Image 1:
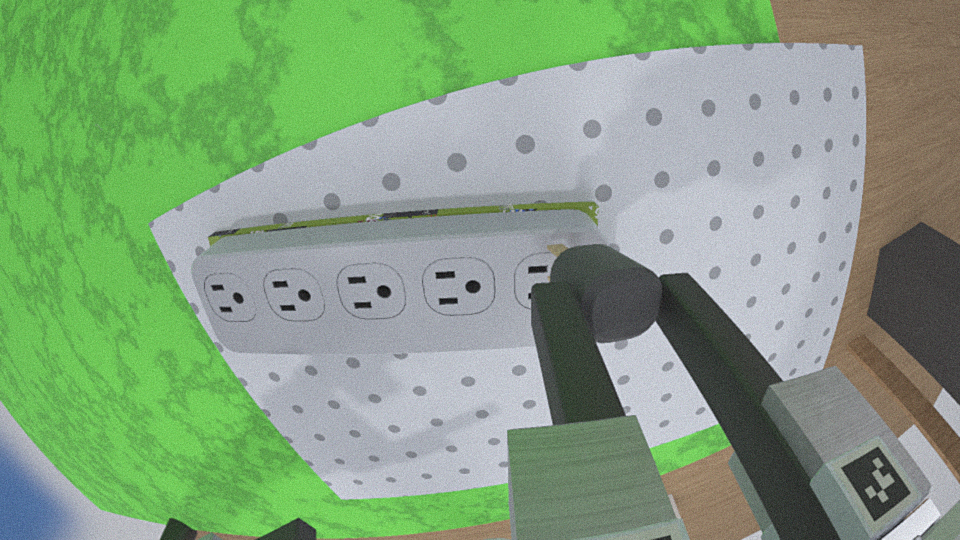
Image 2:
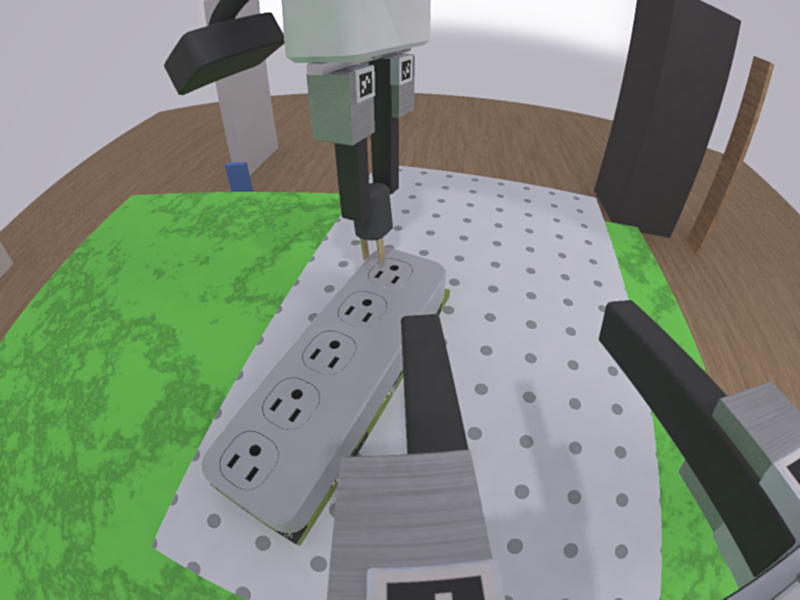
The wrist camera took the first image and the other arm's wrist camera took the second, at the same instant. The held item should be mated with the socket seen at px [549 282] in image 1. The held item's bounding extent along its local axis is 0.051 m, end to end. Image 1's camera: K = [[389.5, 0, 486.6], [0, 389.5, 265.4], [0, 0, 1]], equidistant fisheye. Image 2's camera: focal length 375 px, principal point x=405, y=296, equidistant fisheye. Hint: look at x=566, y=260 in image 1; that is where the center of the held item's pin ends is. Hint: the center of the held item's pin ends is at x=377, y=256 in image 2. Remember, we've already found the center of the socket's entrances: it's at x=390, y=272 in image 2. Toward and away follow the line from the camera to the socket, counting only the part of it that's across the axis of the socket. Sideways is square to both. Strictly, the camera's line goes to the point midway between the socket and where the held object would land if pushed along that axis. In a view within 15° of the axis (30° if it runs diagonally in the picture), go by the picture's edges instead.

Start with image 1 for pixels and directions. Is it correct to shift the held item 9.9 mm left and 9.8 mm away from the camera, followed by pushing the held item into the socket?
No. Tilt the held item's tail end 10.5 degrees left and 5.9 degrees away from the camera, pivoting on its tip. Then make that move, and slide it straight in.
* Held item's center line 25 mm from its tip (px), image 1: x=591, y=280
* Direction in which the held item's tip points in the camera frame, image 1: [-0.16, -0.29, 0.95]
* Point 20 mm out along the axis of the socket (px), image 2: x=389, y=249
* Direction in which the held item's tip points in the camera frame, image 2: [0.08, 0.83, 0.55]
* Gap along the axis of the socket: 5.8 mm
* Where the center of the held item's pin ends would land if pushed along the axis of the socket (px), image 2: x=378, y=263
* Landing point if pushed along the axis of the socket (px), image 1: x=563, y=254
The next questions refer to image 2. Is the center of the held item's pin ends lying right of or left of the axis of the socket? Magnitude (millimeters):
8.4 mm left
